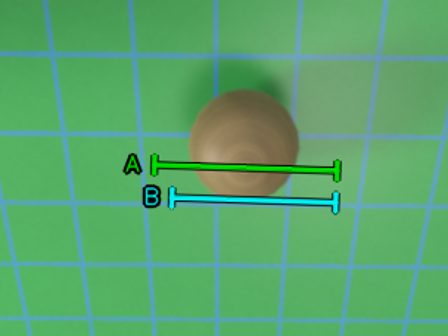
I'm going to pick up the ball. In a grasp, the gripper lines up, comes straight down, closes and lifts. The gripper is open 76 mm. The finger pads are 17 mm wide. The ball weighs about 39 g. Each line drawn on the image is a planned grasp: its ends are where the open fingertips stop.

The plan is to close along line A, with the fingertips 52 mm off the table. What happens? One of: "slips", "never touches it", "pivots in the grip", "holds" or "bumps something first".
never touches it
